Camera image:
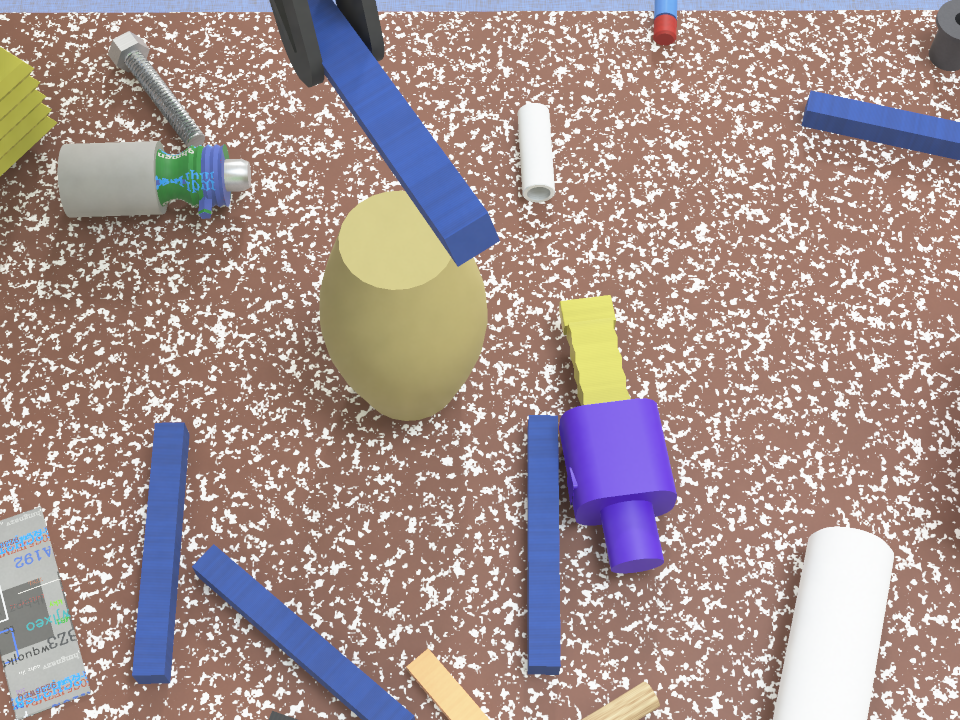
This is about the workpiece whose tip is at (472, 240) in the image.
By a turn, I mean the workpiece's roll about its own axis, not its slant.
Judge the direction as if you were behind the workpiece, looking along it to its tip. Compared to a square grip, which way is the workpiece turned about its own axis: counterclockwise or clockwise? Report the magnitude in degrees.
13.8° clockwise
